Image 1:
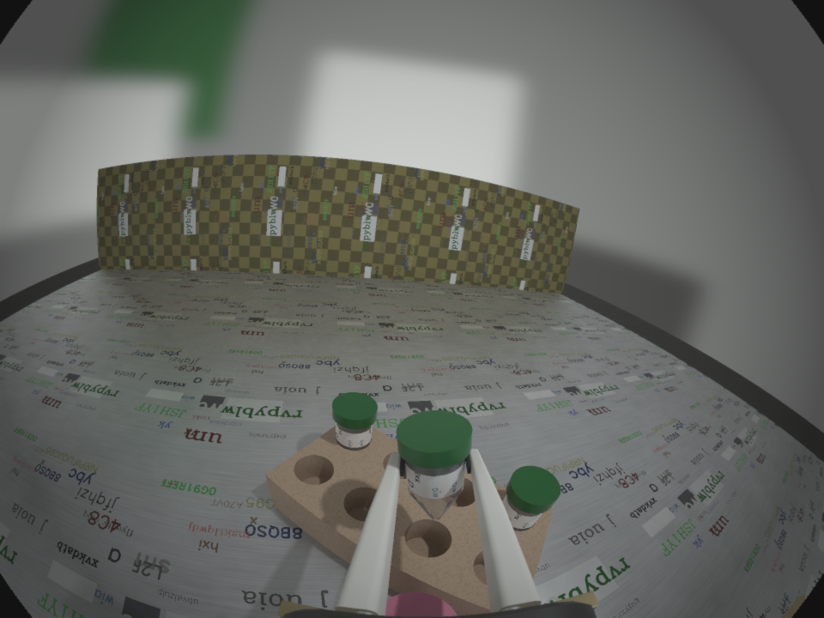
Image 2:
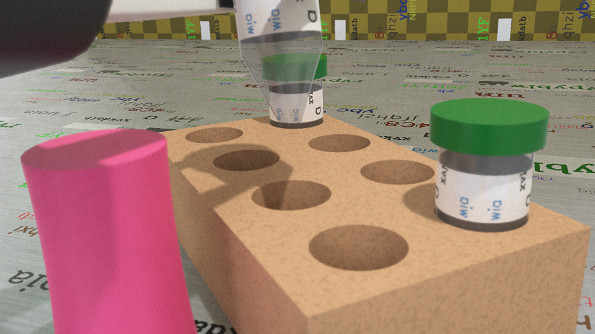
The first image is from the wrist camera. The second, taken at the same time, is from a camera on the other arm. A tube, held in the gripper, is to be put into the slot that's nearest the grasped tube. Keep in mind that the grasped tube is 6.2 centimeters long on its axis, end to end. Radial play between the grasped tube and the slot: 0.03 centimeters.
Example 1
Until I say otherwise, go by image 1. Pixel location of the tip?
(436, 515)
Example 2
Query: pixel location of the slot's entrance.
(428, 537)
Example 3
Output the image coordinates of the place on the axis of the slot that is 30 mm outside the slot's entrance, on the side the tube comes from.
(437, 513)
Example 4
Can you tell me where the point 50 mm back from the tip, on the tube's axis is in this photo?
(434, 449)
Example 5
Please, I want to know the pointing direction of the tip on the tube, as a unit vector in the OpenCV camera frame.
[0.05, 0.98, 0.20]
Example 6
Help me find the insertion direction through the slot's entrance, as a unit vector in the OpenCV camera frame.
[-0.13, 0.94, 0.32]
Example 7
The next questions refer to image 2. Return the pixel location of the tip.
(290, 124)
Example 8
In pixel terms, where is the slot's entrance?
(291, 194)
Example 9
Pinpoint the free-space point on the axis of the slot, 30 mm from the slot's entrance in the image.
(287, 114)
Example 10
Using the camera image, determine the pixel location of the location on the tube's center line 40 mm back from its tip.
(276, 9)
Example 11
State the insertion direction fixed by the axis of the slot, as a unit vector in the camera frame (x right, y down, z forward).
[0.04, 0.94, 0.33]
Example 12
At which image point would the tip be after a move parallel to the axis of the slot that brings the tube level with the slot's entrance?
(293, 192)
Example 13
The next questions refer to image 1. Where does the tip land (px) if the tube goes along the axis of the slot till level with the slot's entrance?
(428, 535)
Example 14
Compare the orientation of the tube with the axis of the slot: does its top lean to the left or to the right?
Left
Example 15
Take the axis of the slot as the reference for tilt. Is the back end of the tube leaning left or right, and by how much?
Left, 12.5°
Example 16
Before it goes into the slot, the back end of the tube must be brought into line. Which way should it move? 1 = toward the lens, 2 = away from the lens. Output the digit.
1
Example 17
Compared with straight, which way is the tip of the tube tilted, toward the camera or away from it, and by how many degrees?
Toward the camera, 3.5°
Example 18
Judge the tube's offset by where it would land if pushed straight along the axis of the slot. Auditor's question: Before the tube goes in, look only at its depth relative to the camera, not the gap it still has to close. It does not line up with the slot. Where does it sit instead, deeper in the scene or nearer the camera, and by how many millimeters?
Deeper in the scene, 1.4 mm
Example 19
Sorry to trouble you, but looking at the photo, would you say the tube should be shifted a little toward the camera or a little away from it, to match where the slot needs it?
toward
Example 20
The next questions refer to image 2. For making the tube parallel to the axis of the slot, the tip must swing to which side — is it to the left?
Yes
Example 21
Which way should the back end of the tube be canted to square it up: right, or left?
It should be canted right.
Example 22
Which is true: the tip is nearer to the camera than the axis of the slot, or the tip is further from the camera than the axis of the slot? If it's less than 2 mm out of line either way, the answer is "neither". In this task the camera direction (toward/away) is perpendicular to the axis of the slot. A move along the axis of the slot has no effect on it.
neither
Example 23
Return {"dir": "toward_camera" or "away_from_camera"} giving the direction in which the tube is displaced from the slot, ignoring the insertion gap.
{"dir": "away_from_camera"}
